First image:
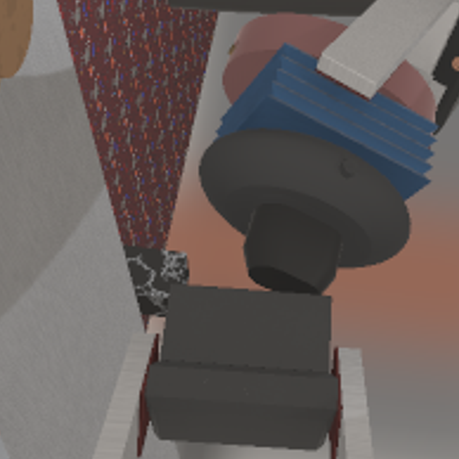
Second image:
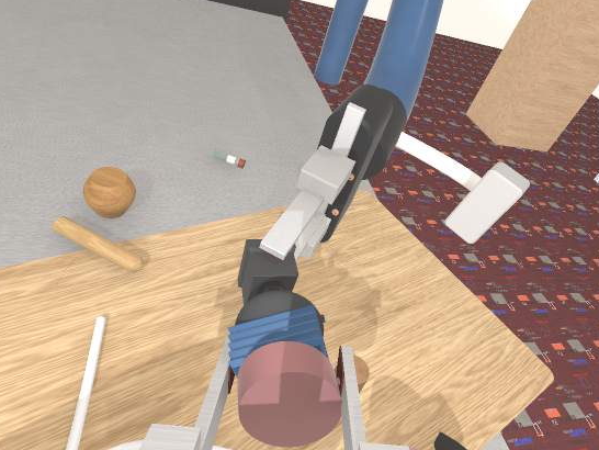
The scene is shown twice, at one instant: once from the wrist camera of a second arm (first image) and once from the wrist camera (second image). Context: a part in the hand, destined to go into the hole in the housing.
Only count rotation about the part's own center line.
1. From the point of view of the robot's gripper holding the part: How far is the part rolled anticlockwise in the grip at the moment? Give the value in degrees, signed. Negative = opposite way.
15
